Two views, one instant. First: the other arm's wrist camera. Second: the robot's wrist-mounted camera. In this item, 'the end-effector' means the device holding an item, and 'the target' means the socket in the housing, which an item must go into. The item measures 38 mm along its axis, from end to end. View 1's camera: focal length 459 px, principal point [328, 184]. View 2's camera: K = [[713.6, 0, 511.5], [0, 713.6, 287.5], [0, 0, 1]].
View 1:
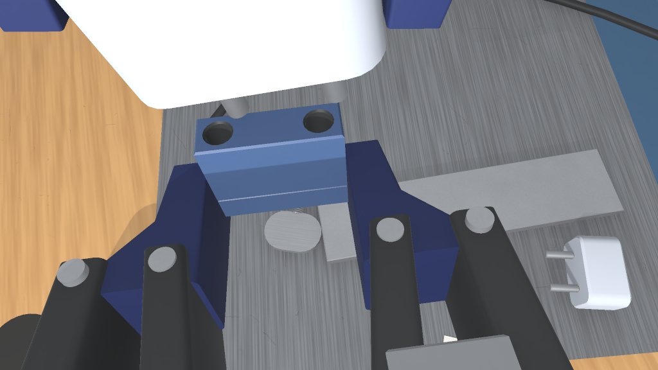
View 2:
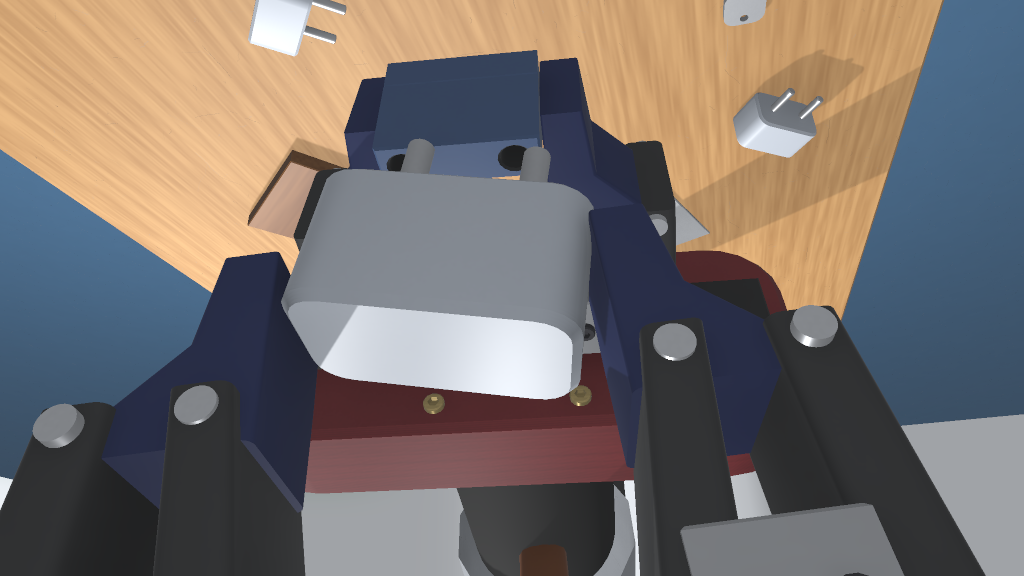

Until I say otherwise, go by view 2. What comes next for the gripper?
Tilt the item's tail end 7.0° right and 4.4° closer to the camera, pivoting on its leading end. Roll it 4.0° counterclockwise, as seen from its tail end. Move the item 3.2 mm left and 4.6 mm farther from the camera. Then guide it straight in.

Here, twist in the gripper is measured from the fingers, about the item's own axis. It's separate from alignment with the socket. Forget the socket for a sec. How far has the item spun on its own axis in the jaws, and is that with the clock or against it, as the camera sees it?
1.8 degrees with the clock

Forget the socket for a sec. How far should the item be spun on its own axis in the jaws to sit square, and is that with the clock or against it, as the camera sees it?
1.8 degrees against the clock

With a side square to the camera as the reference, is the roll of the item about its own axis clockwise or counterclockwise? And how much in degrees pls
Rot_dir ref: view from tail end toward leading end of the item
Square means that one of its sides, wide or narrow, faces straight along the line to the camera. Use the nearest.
counterclockwise, 13.5°
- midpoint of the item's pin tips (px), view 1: [287, 103]
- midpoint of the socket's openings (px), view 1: [268, 126]
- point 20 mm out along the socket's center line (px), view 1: [244, 41]
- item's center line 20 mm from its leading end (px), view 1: [251, 20]
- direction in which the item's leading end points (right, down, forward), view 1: [0.19, 0.48, 0.86]
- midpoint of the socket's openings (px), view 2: [459, 162]
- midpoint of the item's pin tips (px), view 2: [479, 150]
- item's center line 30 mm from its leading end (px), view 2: [445, 304]
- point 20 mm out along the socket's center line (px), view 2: [452, 253]
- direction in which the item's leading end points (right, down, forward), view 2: [0.13, -0.82, 0.55]
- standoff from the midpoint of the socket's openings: 1.6 mm
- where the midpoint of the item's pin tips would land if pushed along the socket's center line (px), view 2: [479, 143]
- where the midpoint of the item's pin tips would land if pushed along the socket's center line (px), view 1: [288, 109]

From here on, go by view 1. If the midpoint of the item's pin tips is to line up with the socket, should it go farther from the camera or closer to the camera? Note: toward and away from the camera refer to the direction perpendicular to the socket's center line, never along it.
closer

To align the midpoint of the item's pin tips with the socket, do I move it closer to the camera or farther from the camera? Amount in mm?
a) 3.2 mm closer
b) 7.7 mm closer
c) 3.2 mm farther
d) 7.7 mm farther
a

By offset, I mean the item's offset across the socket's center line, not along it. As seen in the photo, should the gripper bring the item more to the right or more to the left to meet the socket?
It should bring it more to the left.

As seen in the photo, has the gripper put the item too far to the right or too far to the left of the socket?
It has put it too far to the right.
